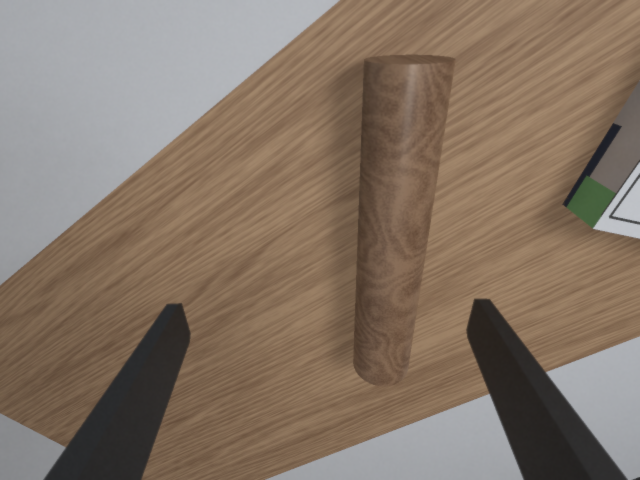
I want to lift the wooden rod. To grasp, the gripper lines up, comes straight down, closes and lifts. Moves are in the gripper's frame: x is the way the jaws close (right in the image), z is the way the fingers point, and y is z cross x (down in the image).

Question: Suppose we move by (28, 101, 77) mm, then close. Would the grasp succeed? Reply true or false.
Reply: true

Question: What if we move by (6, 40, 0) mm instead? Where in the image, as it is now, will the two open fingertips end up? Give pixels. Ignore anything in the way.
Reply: (231, 410) and (464, 408)

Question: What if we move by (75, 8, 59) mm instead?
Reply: (416, 229) and (601, 225)

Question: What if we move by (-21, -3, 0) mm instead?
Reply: (105, 311) and (391, 307)

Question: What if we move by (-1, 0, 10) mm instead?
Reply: (193, 293) and (453, 289)
